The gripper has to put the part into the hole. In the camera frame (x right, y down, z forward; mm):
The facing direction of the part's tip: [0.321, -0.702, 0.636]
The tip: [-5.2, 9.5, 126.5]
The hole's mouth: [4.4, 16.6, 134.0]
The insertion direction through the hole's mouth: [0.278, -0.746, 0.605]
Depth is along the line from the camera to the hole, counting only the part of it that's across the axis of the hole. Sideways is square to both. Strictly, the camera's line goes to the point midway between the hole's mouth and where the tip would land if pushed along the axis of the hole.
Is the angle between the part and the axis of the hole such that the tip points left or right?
right
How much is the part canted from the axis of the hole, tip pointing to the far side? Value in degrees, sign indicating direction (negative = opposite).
2
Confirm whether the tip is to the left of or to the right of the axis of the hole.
left
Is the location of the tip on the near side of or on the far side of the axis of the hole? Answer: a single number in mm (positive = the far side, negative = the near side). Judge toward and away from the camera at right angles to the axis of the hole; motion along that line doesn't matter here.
-8.5
